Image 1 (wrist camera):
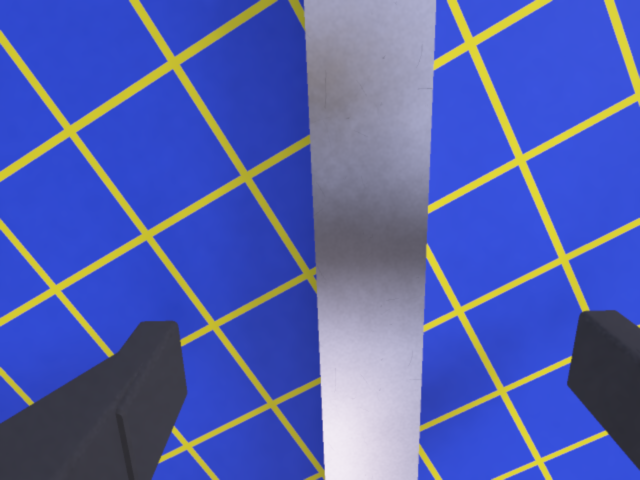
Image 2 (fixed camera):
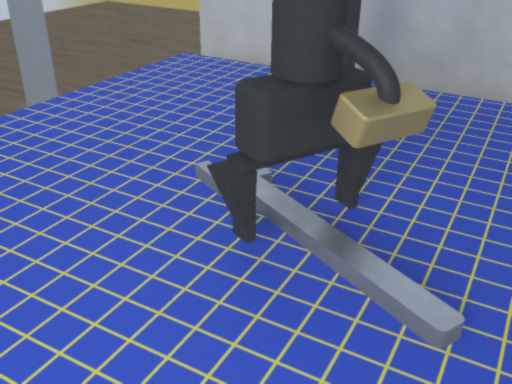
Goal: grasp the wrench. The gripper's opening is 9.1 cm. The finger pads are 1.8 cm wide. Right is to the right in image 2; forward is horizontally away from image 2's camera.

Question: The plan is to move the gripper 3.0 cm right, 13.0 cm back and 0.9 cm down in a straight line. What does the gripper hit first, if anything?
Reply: The wrench
